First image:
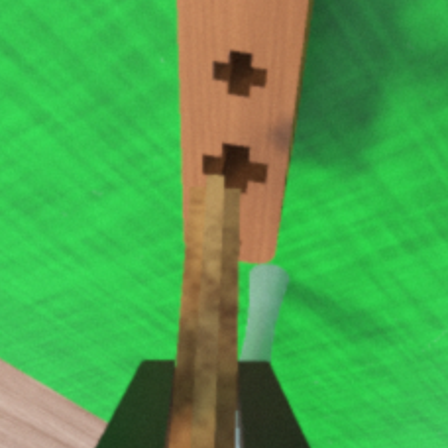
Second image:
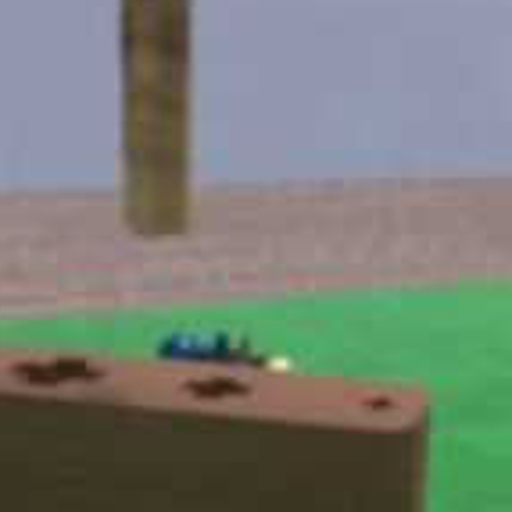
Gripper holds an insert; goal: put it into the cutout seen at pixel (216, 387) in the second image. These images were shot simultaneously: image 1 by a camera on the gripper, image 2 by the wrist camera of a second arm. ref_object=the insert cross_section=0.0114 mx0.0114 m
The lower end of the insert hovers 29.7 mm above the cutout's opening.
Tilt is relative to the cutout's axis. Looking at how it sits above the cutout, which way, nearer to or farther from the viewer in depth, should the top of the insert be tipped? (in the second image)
Away from the viewer
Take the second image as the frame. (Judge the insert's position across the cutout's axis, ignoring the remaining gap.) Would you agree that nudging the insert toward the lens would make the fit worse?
No
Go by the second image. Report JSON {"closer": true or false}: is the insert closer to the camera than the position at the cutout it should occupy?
{"closer": false}
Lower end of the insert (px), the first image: x=215, y=193
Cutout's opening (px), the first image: x=239, y=75
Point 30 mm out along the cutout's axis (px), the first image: x=218, y=158
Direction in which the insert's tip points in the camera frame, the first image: [-0.05, -0.77, 0.64]
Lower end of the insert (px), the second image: x=157, y=229
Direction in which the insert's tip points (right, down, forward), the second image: [-0.09, 0.90, 0.43]
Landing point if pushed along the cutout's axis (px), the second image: x=159, y=381
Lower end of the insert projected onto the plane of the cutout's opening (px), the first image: x=235, y=111
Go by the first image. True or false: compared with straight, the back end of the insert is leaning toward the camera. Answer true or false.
true
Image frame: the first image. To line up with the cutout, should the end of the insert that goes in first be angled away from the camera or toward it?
toward
